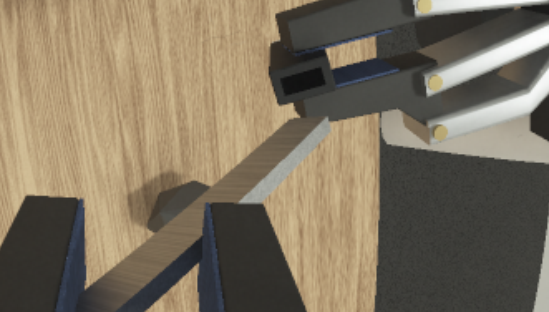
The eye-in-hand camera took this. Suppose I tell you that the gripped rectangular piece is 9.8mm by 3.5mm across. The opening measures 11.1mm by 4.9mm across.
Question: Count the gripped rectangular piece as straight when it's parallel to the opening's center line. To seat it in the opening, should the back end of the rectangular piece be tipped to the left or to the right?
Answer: right
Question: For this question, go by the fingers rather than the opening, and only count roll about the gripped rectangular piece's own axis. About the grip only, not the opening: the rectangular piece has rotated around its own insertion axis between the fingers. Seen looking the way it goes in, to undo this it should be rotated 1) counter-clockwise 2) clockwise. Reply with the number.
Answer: 2
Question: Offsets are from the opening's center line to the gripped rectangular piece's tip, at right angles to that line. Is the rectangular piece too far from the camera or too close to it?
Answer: Too far from the camera, by 3.7 mm.
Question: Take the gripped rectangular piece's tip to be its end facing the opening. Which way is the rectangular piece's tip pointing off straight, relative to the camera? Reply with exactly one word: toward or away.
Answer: toward
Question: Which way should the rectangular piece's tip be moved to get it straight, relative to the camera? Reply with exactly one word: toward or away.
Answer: away
